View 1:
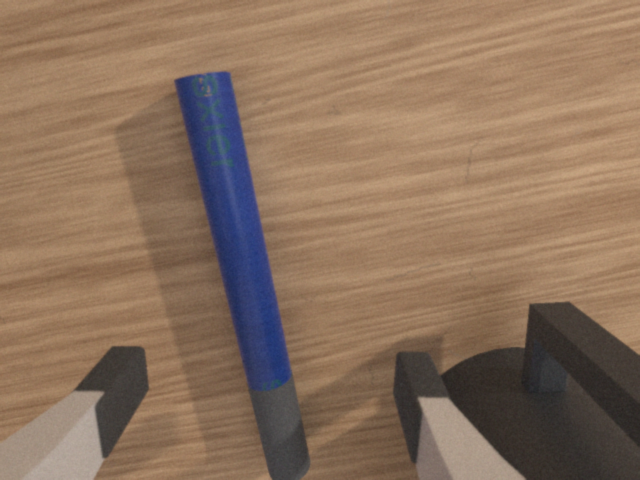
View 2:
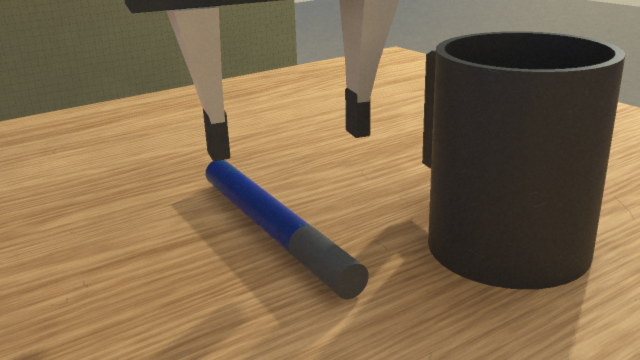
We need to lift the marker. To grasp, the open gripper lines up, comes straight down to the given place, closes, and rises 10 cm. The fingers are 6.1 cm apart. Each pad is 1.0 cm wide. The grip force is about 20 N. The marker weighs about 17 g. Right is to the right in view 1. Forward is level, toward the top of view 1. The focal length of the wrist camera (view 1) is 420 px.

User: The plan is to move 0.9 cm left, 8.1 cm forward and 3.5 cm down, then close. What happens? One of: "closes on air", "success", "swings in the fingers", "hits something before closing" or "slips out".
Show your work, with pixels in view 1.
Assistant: Open fingertips: (129, 33) and (355, 39)
Their height above the table: 1.1 cm
Way in: clear.
Between the pads: nothing. They close 0.4 cm to the side of it.
Answer: closes on air

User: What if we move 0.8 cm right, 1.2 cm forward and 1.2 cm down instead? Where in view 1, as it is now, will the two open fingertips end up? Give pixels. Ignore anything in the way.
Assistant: (189, 305) and (418, 310)

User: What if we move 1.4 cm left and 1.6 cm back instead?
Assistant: (101, 422) and (337, 427)

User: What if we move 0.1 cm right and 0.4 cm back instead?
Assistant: (155, 381) and (398, 386)

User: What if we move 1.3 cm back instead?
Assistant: (153, 412) and (391, 416)

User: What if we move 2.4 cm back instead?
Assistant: (158, 447) and (389, 451)

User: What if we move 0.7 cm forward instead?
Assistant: (144, 343) and (395, 348)

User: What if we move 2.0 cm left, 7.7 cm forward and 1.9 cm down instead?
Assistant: (54, 37) and (311, 45)
